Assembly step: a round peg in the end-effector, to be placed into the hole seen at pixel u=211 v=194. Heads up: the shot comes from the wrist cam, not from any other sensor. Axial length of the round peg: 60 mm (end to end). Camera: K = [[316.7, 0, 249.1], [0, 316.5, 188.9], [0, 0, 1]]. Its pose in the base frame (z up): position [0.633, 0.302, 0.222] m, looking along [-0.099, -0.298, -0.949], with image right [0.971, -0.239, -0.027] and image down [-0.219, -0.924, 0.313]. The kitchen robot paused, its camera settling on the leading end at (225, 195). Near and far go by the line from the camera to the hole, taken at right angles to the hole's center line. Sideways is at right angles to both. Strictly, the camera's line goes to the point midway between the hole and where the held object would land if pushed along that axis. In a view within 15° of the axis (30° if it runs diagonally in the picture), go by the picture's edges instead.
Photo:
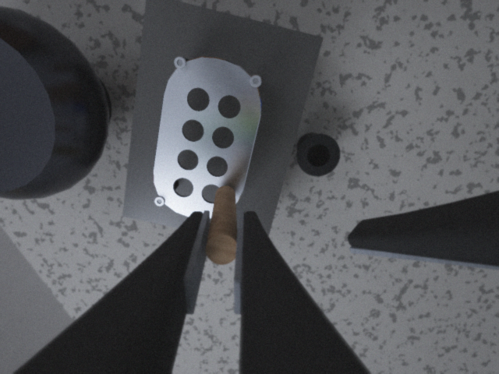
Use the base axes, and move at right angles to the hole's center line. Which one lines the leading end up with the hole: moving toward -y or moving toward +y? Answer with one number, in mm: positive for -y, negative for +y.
-1
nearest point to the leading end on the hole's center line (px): (210, 195)
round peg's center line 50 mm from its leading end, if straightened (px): (210, 246)
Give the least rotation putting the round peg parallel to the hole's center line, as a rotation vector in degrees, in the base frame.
[3, -6, 0]
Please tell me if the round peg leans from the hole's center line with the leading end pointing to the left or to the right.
left
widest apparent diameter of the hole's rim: 21 px
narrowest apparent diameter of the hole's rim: 19 px
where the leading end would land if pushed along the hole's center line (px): (225, 193)
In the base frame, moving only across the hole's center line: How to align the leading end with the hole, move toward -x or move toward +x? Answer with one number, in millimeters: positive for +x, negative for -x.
-7
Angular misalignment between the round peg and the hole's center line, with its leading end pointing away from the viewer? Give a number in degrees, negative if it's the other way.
6
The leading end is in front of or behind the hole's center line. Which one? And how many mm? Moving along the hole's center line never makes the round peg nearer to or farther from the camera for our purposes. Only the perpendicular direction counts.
in front, 3 mm
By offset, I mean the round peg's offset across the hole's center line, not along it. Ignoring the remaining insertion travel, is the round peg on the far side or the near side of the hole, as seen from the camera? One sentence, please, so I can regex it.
It is on the near side.
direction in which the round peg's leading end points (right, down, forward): [-0.06, -0.24, 0.97]
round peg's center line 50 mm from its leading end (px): (222, 236)
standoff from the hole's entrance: 2 mm
